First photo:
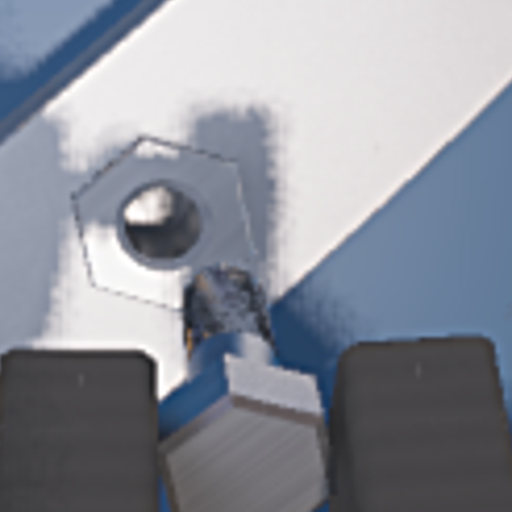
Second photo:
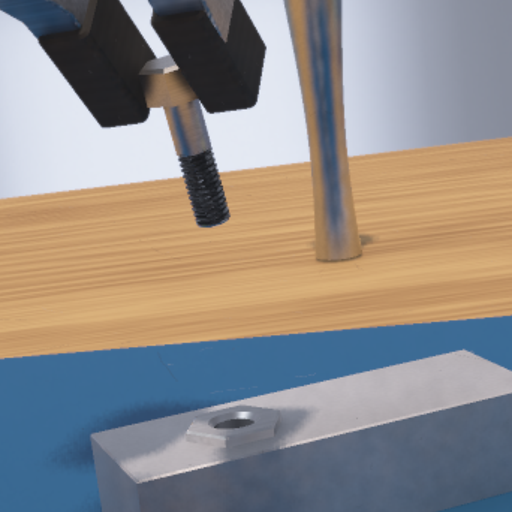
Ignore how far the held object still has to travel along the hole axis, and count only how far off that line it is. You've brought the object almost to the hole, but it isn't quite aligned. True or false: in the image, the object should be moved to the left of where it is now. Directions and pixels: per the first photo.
True
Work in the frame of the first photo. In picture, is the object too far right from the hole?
Yes
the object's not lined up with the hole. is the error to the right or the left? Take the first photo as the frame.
to the right
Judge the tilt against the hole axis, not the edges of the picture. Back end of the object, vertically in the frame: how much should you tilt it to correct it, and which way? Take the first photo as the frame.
11°, up
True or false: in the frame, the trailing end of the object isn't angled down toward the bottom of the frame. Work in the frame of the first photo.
False
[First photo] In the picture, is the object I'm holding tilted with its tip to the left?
No
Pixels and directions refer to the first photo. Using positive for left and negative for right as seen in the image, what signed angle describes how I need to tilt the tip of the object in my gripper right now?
4°
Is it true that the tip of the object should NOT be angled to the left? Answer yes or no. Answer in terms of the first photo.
no
